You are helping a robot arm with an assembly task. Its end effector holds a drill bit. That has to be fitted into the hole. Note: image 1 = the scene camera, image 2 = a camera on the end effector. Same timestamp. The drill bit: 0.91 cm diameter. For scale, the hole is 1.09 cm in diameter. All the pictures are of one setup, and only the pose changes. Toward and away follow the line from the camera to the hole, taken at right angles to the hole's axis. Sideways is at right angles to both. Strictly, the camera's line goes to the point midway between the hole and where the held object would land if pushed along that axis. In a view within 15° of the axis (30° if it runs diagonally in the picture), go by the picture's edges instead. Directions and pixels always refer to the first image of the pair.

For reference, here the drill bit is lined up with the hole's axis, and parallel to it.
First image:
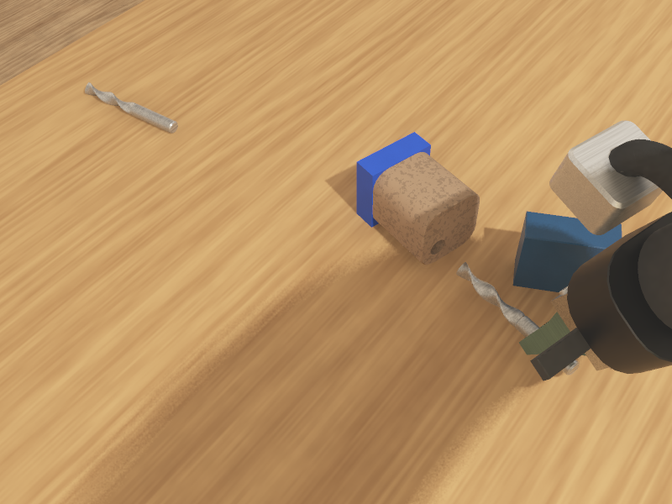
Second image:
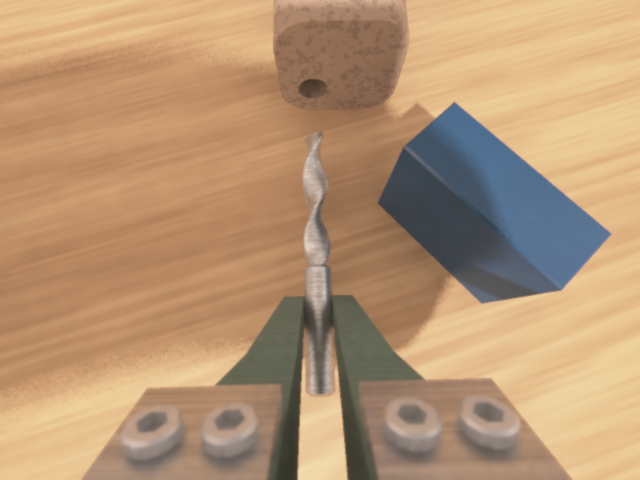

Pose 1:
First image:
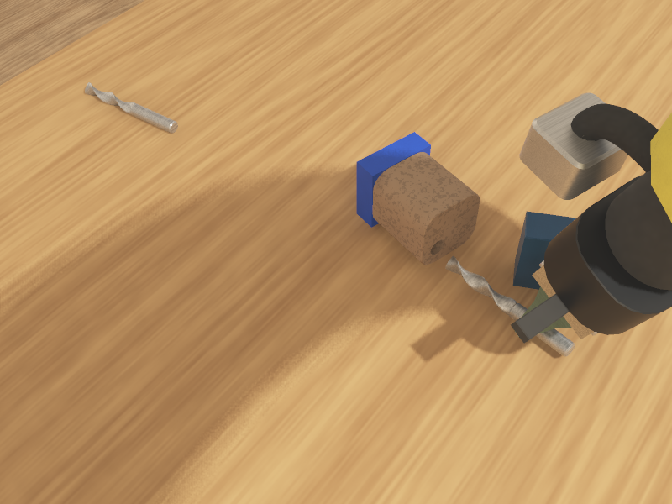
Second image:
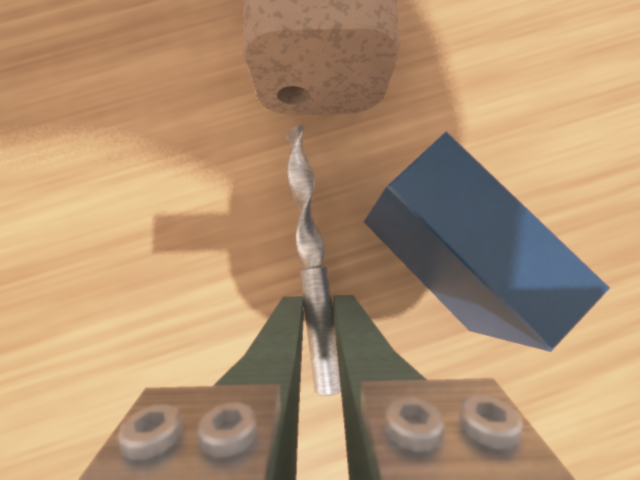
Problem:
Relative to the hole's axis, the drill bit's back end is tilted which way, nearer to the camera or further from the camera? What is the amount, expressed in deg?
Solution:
further, 3°
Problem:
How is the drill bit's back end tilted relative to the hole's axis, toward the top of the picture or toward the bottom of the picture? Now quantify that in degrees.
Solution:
up, 5°
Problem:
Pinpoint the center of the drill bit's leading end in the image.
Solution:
(449, 262)
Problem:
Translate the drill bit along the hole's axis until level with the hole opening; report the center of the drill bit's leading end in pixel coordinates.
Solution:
(437, 251)
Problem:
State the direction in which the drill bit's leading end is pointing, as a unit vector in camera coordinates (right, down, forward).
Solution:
[-0.68, -0.54, 0.50]
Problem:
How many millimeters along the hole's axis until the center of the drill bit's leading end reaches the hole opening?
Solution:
10.4 mm

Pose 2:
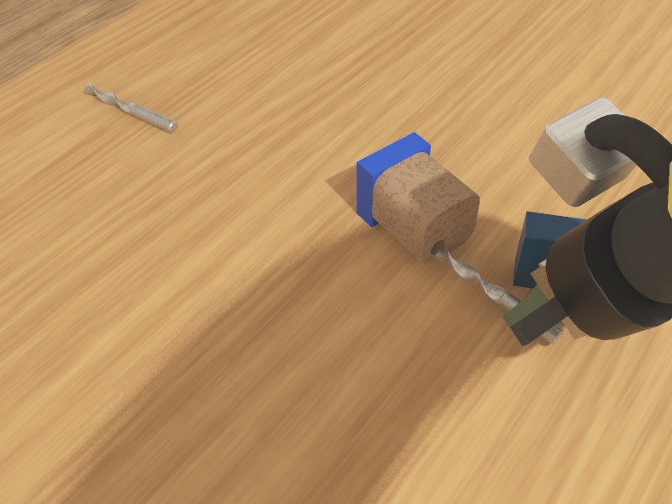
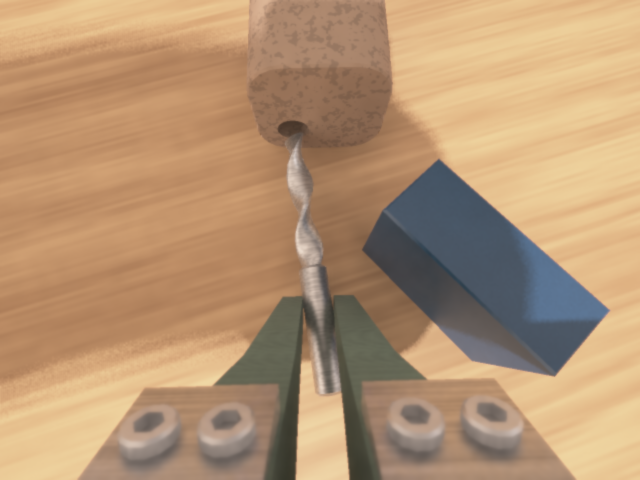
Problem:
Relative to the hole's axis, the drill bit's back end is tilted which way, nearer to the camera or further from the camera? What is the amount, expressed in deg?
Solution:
further, 4°
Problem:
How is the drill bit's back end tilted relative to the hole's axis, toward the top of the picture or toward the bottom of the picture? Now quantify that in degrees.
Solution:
up, 6°
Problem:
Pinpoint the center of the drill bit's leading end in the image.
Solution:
(439, 252)
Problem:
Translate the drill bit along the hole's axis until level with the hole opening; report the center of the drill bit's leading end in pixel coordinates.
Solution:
(437, 250)
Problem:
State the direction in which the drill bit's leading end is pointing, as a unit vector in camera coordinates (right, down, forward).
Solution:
[-0.69, -0.54, 0.48]
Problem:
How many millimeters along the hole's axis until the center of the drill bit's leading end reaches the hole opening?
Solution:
1.9 mm

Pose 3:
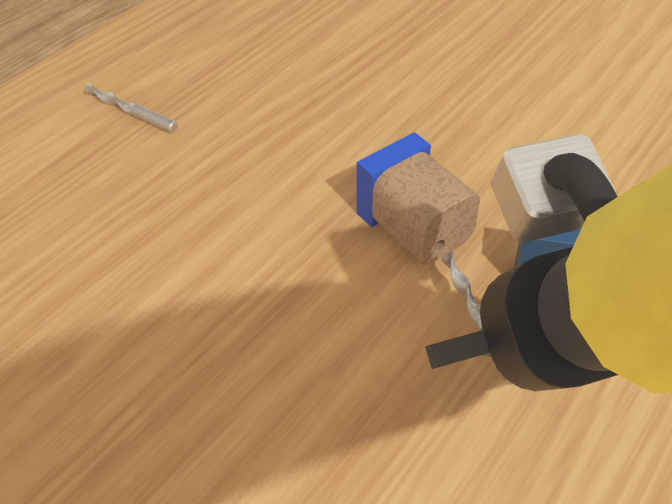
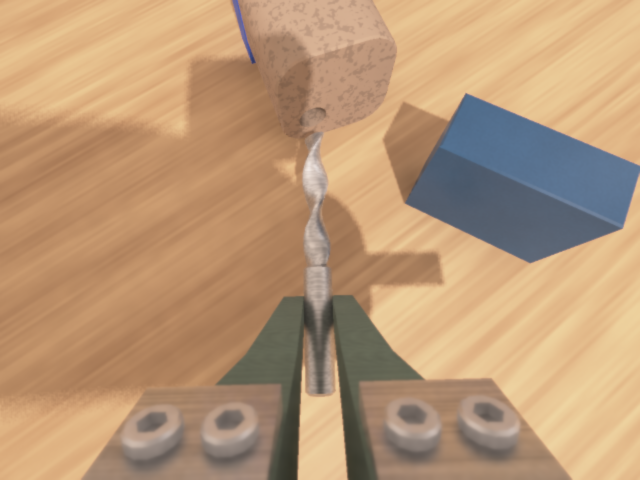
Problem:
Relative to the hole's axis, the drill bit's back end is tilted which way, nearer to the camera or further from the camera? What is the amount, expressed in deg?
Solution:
nearer, 9°
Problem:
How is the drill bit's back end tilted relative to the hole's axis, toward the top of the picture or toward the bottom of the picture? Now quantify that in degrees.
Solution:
down, 17°
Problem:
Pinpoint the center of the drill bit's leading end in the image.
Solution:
(447, 255)
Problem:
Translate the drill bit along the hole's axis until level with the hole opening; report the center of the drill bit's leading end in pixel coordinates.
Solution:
(433, 243)
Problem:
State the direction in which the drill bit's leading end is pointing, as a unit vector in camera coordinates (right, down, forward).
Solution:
[-0.31, -0.73, 0.61]
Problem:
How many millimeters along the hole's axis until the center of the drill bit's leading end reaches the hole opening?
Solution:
11.8 mm

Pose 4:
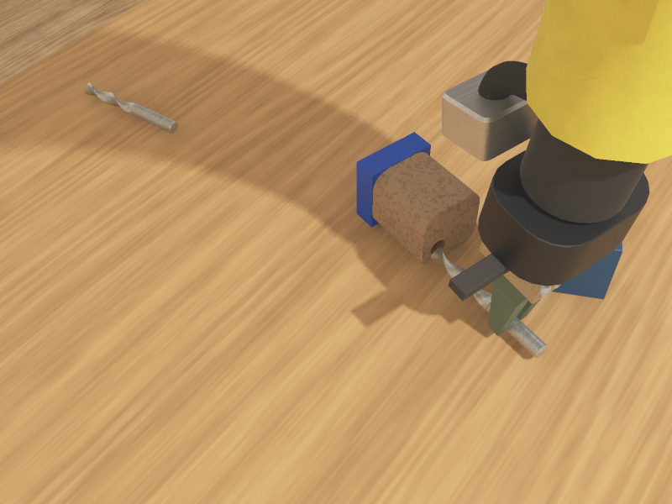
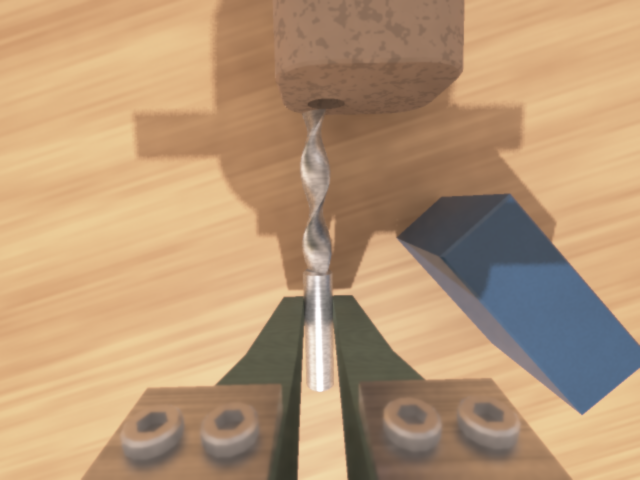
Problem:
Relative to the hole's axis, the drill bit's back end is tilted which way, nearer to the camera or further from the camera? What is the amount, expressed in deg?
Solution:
further, 1°
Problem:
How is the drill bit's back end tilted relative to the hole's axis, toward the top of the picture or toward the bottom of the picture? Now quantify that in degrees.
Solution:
down, 1°
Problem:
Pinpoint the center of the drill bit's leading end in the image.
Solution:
(435, 252)
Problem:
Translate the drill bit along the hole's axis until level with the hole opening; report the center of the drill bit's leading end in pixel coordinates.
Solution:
(433, 250)
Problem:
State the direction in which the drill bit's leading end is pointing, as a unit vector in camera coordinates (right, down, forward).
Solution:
[-0.60, -0.61, 0.52]
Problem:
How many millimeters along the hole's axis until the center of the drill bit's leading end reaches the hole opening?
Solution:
2.1 mm

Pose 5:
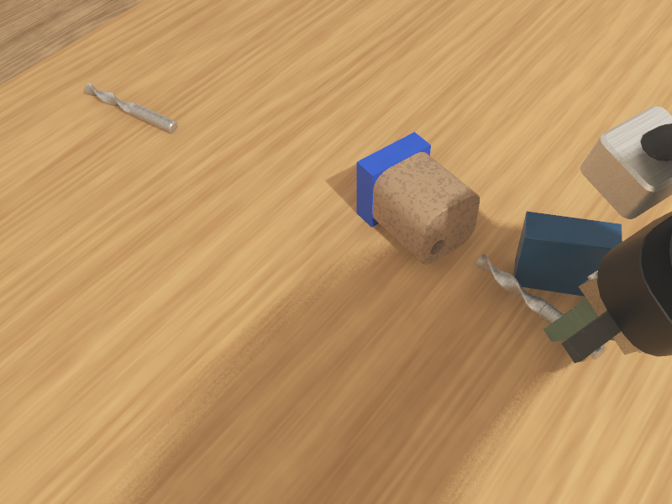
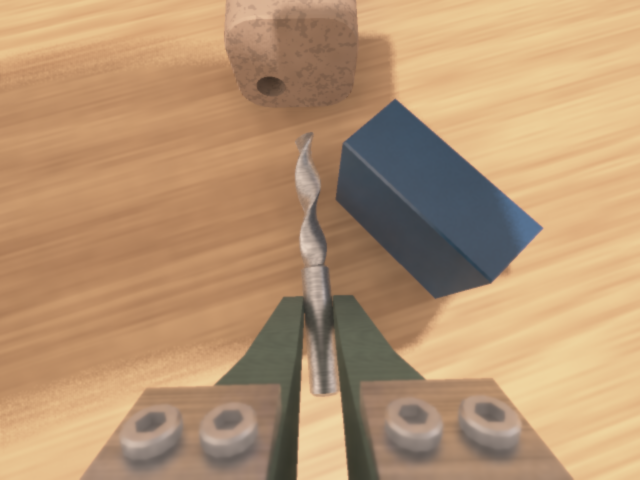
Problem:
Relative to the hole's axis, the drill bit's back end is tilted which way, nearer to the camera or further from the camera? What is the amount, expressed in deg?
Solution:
further, 2°
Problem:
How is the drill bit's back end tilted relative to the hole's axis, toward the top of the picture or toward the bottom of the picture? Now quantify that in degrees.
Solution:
up, 3°
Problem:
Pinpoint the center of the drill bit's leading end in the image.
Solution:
(479, 259)
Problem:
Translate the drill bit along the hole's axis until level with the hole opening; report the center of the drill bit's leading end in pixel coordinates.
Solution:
(453, 236)
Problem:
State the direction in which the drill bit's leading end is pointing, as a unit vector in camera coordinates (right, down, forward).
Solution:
[-0.64, -0.57, 0.52]
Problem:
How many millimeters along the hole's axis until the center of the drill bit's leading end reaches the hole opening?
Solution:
22.3 mm
